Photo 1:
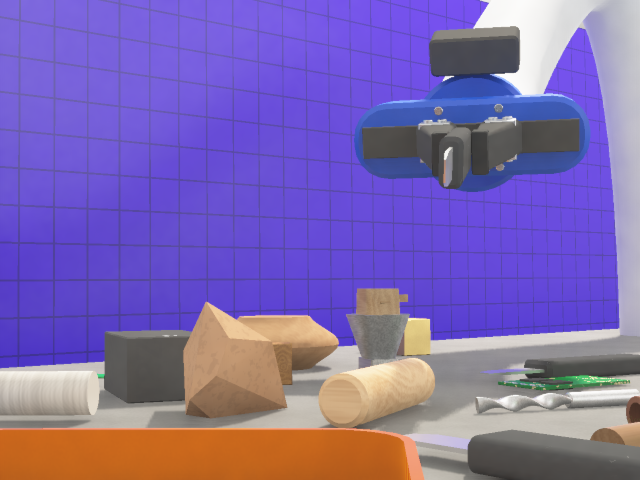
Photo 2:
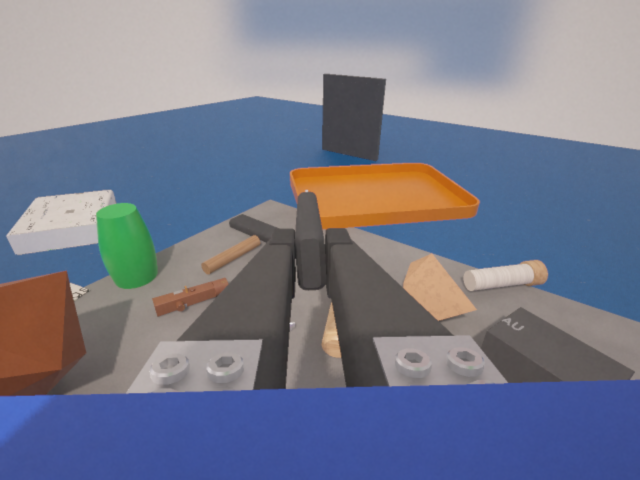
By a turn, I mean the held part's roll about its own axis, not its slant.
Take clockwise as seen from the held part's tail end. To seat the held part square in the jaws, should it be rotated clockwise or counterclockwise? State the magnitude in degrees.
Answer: Clockwise, 3°
